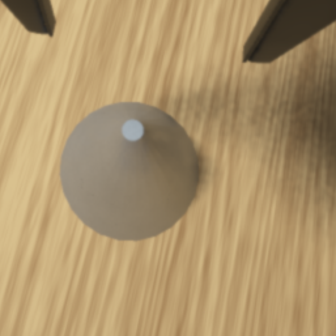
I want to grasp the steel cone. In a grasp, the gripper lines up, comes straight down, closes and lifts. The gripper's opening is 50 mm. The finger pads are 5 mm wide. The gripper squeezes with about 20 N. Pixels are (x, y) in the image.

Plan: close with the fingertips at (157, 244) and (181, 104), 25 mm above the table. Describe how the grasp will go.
It slips out as the fingers close.
